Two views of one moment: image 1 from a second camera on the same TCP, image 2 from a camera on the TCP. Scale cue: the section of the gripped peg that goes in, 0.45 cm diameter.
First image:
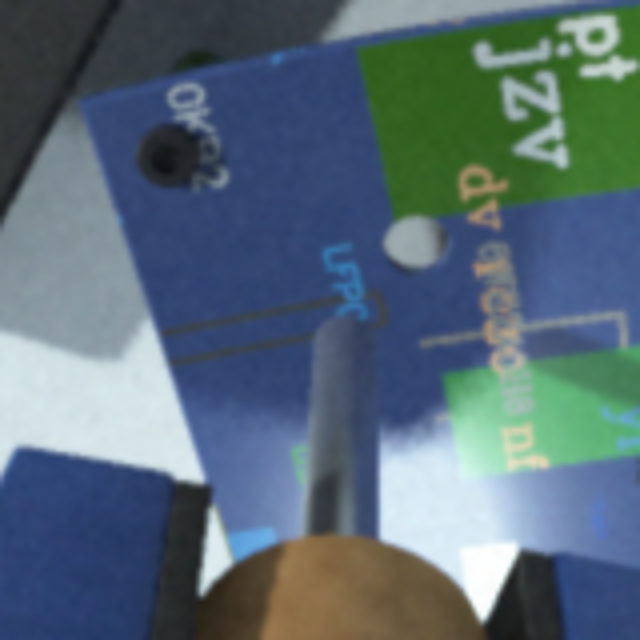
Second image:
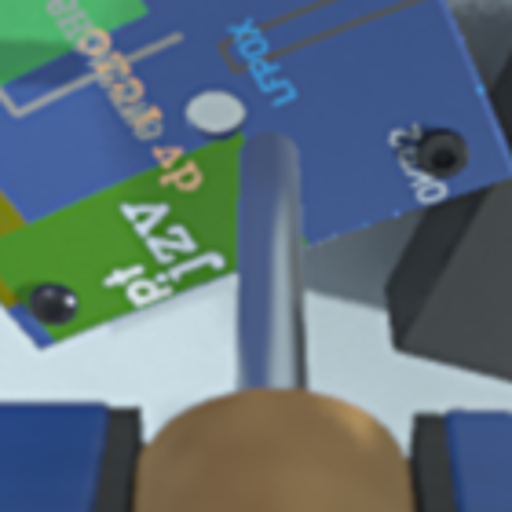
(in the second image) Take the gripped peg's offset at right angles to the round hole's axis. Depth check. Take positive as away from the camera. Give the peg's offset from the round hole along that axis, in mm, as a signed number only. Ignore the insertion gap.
-3.7
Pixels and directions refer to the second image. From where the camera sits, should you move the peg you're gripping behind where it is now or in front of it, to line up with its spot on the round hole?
Behind
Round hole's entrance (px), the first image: (417, 246)
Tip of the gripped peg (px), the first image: (346, 343)
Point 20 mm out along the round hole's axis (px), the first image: (426, 375)
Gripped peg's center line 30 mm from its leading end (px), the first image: (337, 624)
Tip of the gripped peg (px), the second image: (268, 156)
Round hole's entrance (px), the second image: (215, 117)
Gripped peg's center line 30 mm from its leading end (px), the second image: (272, 449)
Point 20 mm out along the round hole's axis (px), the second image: (207, 260)
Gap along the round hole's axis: 11.6 mm
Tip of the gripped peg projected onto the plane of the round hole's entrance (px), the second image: (267, 82)
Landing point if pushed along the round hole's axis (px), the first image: (348, 272)
